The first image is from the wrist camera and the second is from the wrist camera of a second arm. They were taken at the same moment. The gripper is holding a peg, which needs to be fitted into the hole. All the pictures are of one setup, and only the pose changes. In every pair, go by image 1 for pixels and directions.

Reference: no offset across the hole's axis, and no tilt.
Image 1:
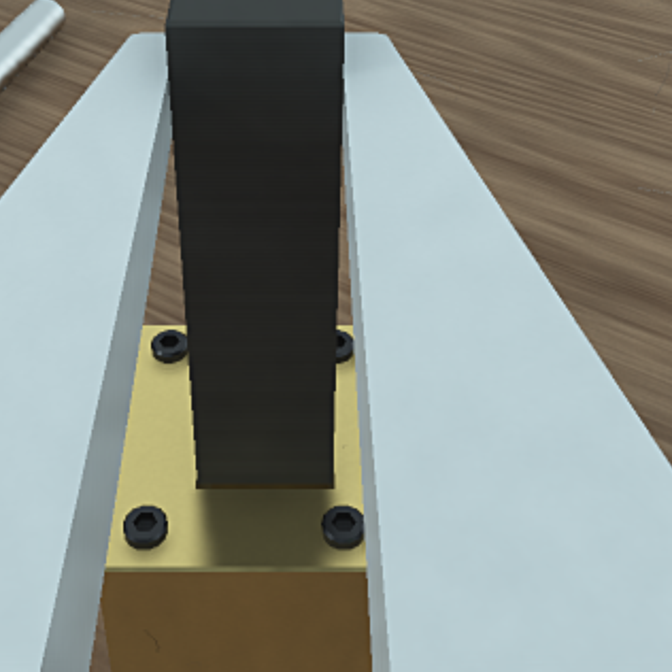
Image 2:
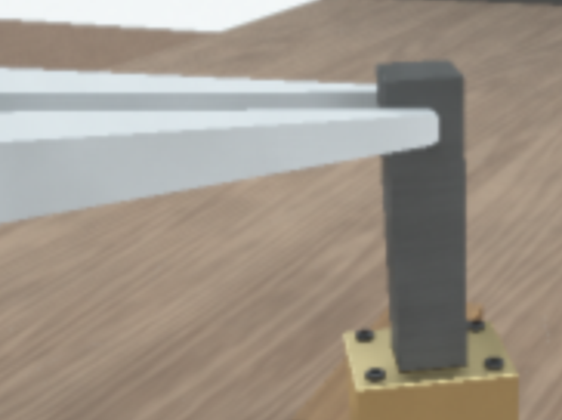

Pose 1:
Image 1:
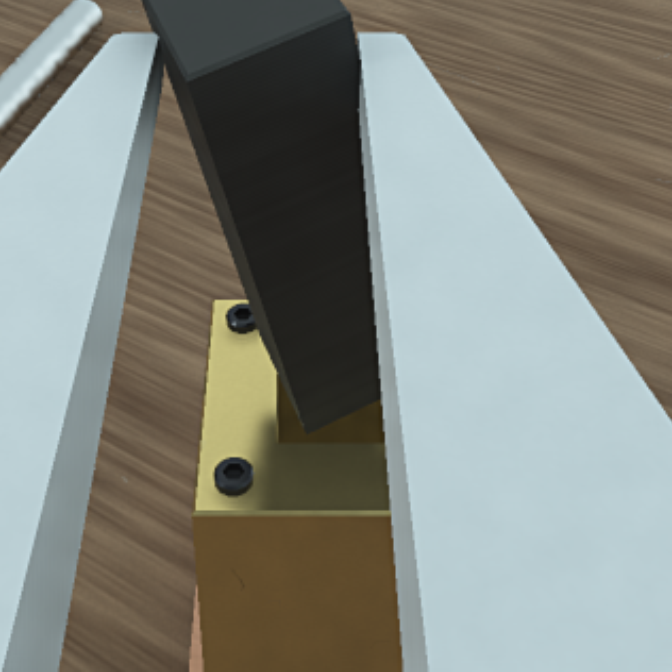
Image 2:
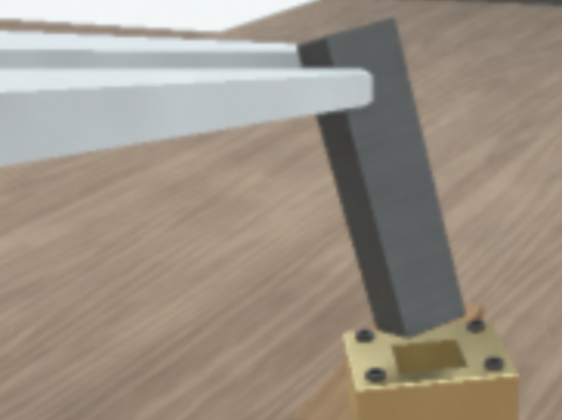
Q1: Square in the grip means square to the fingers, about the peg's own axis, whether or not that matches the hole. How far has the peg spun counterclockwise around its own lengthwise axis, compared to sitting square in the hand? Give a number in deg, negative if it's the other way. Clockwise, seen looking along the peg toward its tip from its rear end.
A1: 22.6
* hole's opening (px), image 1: (336, 395)

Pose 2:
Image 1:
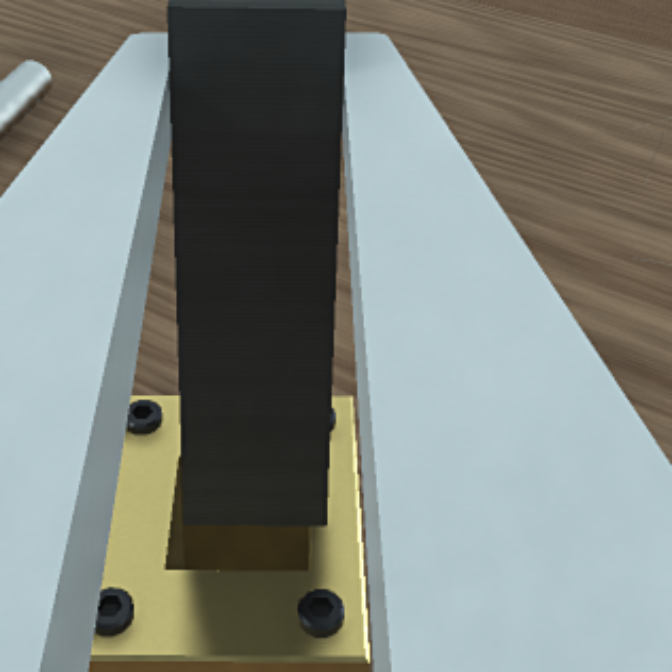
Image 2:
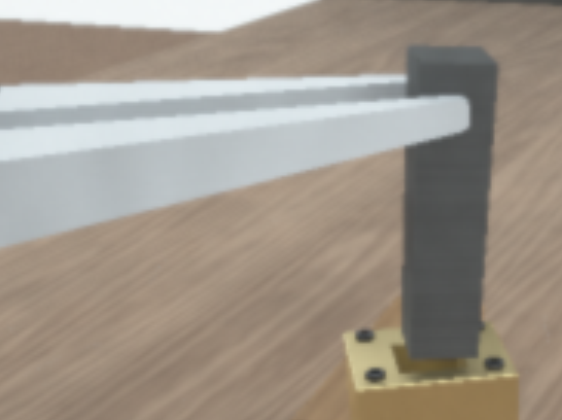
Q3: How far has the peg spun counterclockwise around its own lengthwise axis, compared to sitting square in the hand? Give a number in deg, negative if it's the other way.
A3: 0.1
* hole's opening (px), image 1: (241, 510)
